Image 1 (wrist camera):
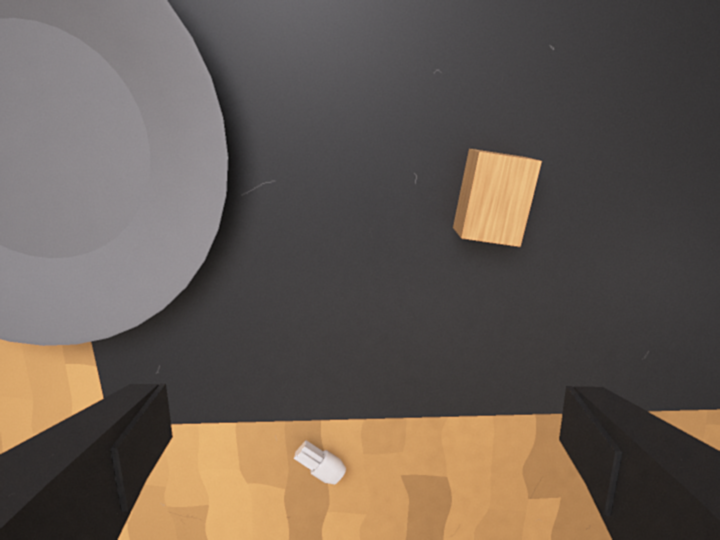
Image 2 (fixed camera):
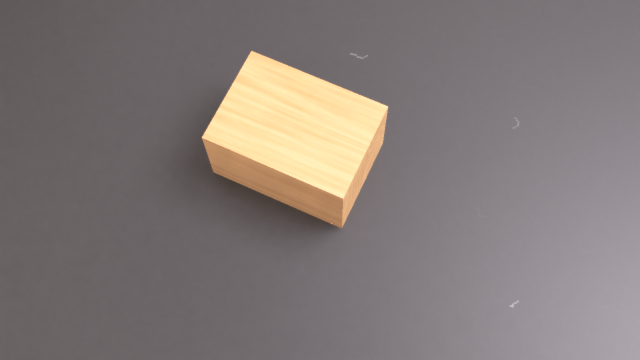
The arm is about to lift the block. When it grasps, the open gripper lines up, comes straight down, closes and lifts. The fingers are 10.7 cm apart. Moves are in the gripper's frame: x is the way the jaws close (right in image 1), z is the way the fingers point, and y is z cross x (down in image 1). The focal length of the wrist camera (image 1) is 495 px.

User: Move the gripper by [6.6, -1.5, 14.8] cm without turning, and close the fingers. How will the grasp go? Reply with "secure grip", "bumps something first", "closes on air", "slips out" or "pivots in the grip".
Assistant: secure grip
